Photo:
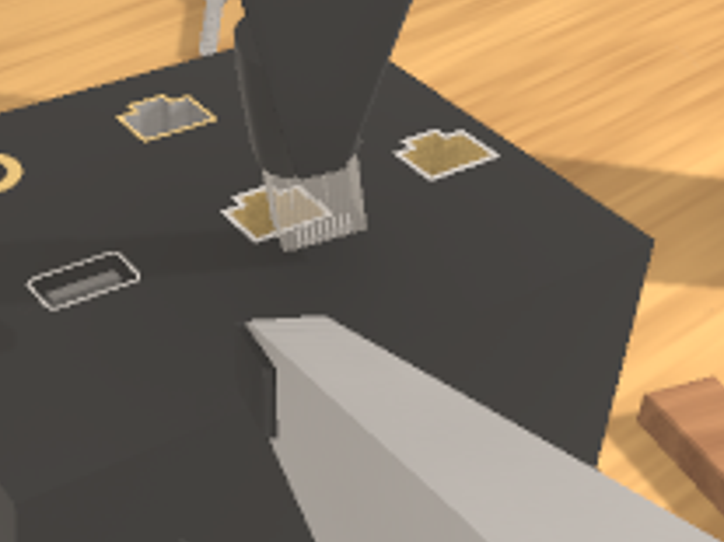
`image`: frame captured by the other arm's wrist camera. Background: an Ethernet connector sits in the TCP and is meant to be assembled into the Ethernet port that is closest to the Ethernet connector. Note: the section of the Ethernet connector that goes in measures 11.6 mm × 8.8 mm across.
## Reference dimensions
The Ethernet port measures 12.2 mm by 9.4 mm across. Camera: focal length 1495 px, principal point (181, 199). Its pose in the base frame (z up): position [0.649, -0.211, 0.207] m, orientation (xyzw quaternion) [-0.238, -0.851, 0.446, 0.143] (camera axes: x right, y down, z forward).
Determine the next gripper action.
Tilt the Ethernet connector's back end 11 degrees right and 10 degrees to the far side, pivoting on its tip. Roll it 21 degrees counterclockwise, as seen from its back end. Shift the Ethernet connector 5.9 mm left and 7.8 mm to the far side. Then push it straight in.
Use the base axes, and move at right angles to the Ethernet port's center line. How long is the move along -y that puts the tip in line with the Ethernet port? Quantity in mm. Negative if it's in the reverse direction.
9.8
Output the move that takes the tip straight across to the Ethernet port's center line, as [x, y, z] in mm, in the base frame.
[-0.3, -9.8, 0.0]
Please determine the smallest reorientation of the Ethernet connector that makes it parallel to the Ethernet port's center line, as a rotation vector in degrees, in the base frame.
[1, -15, 0]
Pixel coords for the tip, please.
(319, 226)
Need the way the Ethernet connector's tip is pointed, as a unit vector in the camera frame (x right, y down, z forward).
[0.18, 0.72, 0.67]
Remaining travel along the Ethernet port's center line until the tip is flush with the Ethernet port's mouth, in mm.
3.8 mm
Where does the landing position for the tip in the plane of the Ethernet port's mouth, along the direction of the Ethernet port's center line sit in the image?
(316, 248)
